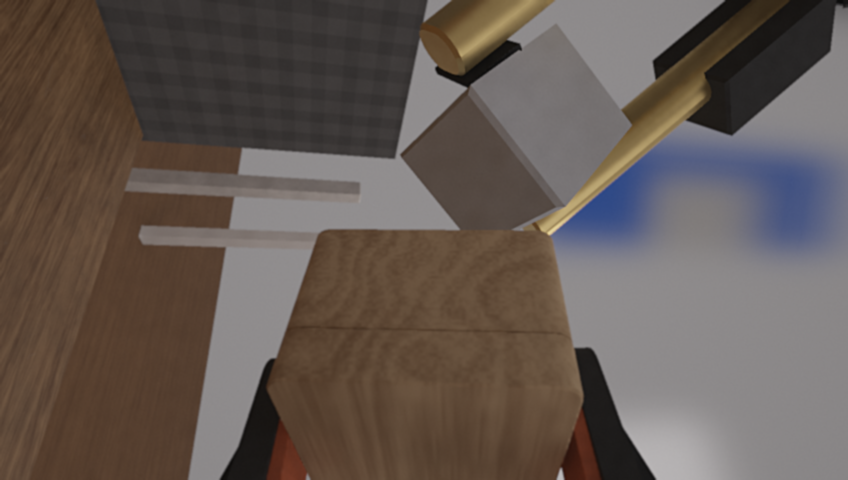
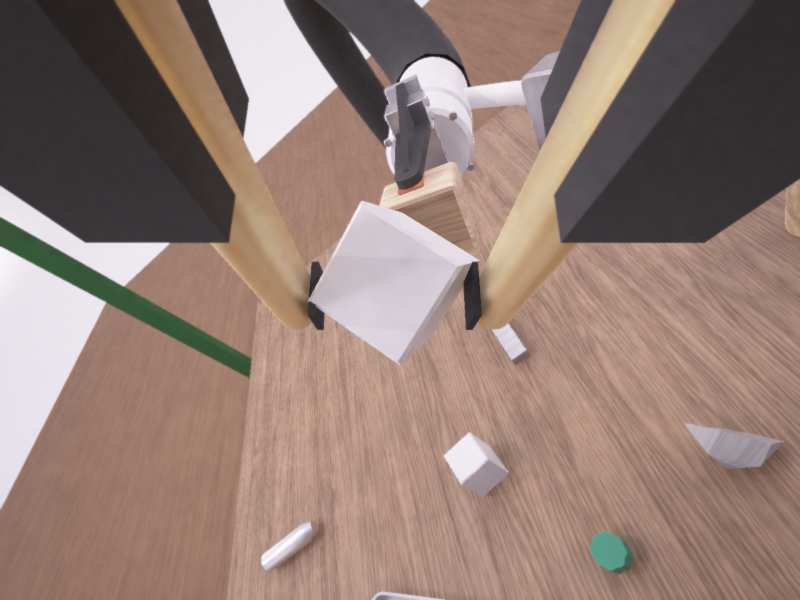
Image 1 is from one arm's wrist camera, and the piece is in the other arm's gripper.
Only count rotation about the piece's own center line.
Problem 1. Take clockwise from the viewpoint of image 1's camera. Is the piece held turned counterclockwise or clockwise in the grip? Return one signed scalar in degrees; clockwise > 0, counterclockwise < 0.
-31
